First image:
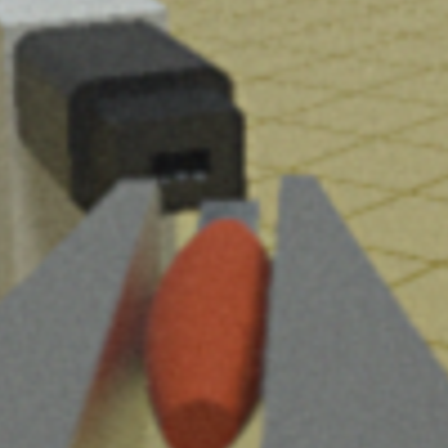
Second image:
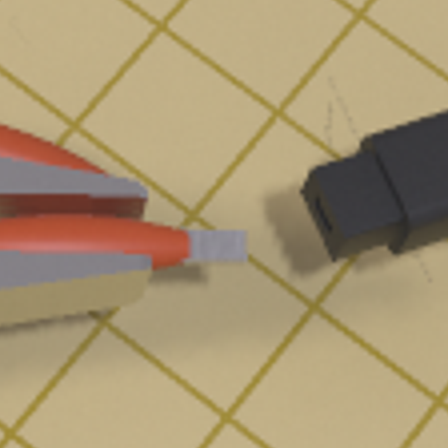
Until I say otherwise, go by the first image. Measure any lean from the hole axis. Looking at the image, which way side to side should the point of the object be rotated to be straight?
Left

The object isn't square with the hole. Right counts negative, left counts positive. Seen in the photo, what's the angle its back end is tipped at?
19°

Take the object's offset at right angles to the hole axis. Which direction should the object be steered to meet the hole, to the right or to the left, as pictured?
It should be steered to the left.

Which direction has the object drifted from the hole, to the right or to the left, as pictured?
It has drifted to the right.

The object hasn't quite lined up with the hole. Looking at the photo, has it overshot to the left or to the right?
It has overshot to the right.

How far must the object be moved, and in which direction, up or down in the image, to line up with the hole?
0.9 mm up
